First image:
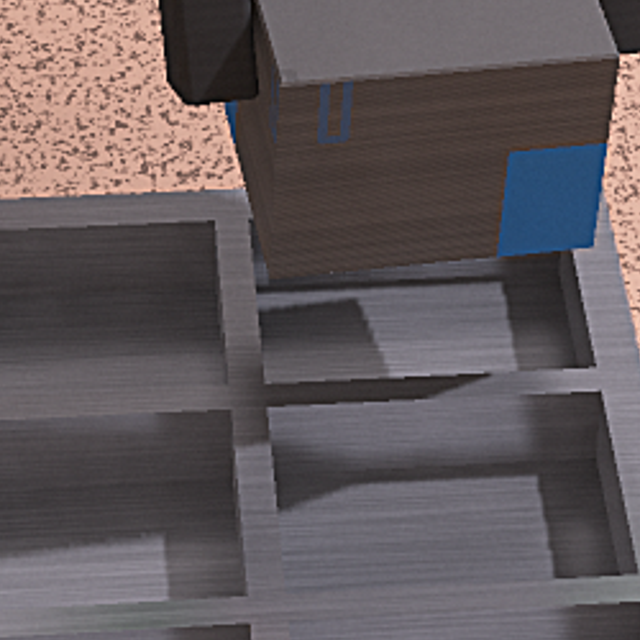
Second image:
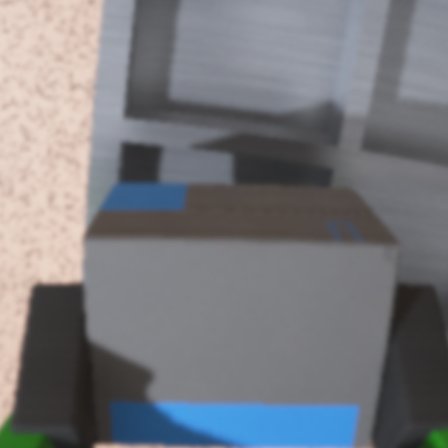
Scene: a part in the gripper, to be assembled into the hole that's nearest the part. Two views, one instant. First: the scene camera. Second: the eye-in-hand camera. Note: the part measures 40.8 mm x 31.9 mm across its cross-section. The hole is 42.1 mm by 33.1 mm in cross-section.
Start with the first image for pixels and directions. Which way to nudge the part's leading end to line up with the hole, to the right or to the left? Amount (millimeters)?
right, 2.0 mm

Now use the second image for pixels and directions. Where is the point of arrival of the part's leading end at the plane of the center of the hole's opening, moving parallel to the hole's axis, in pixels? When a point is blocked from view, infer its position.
[227, 232]

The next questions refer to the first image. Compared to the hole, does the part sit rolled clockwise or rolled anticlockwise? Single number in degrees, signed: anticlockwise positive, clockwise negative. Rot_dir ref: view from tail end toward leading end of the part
6.8

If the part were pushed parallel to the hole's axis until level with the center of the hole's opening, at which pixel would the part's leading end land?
[403, 293]

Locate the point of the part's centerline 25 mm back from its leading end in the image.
[419, 25]

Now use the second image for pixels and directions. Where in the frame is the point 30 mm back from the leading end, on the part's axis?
[238, 348]

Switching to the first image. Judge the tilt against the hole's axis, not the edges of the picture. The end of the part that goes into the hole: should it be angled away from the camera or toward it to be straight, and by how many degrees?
Toward the camera, 4.3°

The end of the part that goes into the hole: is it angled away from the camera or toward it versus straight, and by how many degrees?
Away from the camera, 4.3°

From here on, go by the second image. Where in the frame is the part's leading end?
[232, 271]

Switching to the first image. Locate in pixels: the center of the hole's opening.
[418, 291]

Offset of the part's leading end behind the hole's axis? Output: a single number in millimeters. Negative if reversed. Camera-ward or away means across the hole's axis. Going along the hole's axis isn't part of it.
-0.3

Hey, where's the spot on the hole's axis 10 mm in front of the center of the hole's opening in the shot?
[420, 231]

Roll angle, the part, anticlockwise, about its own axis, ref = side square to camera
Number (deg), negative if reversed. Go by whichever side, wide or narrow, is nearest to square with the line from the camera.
15.5

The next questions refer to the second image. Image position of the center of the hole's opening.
[217, 231]

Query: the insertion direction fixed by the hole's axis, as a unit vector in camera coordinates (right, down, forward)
[0.01, -0.50, 0.86]

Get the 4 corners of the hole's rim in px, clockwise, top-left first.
[120, 141], [334, 168], [302, 314], [108, 292]

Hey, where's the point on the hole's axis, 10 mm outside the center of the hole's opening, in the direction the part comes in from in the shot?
[219, 251]

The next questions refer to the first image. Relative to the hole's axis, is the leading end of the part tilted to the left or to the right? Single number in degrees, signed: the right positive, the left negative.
-2.8

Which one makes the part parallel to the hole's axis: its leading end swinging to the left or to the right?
right

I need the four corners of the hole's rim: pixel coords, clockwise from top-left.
[248, 219], [563, 205], [596, 367], [264, 383]

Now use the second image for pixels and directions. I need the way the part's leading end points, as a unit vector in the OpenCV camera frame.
[0.04, -0.43, 0.90]

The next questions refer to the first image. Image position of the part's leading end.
[405, 178]

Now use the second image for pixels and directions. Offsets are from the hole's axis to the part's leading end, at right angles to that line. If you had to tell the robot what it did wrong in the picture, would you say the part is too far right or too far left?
I'd say it's too far right.

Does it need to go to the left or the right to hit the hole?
left
